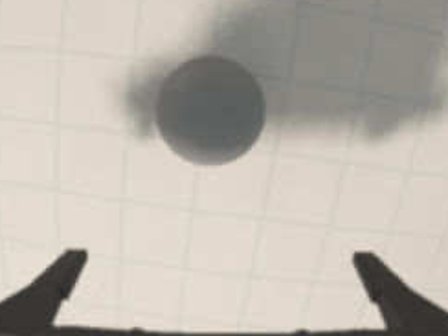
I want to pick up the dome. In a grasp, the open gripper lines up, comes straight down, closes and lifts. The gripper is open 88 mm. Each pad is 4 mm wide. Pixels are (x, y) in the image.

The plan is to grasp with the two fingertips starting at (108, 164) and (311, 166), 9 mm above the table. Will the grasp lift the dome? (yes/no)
no
